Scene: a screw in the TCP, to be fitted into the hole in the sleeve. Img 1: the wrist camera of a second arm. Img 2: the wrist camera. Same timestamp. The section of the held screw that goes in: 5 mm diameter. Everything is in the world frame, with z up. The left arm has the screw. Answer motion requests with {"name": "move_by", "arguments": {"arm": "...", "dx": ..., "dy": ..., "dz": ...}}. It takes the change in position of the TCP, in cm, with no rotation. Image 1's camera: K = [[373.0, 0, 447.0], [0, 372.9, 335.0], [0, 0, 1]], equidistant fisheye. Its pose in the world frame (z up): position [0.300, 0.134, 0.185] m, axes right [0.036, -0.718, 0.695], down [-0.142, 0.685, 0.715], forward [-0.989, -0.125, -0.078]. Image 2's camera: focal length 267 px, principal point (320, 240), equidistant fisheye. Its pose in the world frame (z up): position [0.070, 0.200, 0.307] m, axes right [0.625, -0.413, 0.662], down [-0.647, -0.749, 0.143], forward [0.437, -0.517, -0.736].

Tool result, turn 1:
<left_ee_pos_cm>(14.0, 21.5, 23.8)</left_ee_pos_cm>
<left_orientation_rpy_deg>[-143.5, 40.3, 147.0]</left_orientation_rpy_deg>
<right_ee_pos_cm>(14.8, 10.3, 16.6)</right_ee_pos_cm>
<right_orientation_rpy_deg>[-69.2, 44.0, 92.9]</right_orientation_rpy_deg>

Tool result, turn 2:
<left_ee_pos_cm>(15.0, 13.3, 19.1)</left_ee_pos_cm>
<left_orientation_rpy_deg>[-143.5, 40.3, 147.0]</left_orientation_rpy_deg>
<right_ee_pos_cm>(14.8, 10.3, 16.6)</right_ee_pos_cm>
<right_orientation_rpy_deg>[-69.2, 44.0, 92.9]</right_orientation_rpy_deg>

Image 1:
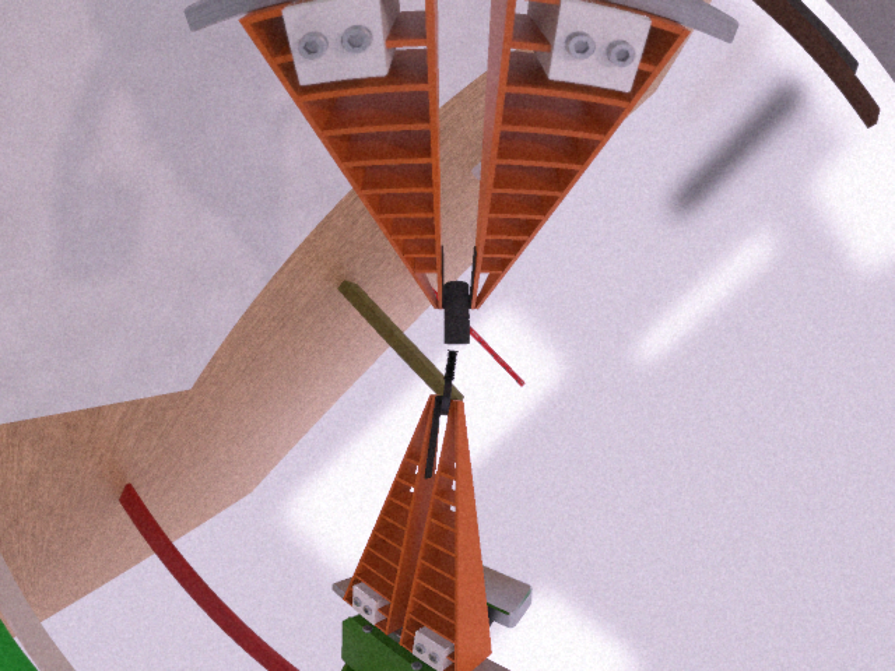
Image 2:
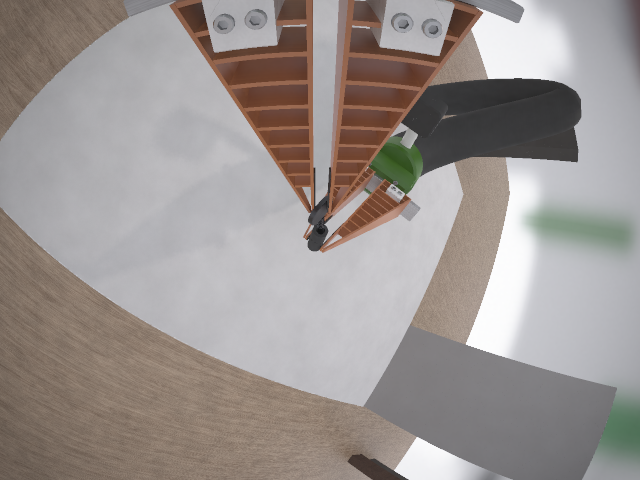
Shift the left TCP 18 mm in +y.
{"name": "move_by", "arguments": {"arm": "left", "dx": 0.0, "dy": 1.8, "dz": 0.0}}

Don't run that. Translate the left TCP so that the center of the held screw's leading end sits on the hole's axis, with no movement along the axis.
{"name": "move_by", "arguments": {"arm": "left", "dx": -0.1, "dy": -0.1, "dz": 0.1}}

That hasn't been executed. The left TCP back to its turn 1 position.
{"name": "move_by", "arguments": {"arm": "left", "dx": -1.0, "dy": 8.2, "dz": 4.7}}
